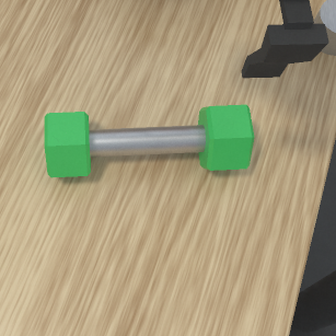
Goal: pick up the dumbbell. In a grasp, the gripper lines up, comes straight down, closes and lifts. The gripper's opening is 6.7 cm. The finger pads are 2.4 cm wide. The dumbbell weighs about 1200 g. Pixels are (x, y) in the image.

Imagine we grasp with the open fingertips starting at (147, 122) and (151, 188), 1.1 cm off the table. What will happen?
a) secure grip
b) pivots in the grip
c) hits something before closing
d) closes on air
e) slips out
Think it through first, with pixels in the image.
Way in: clear.
The fingers overlap it by 2.8 cm from their tips.
Width at the pads: 2.4 cm
Once gripped, the pads press on it about 5° from head-on.
Weight: about 1200 g
Center of mass: (146, 141), 0.4 cm horizontally from the middle of where it's gripped
The pads can hold that.
Answer: a
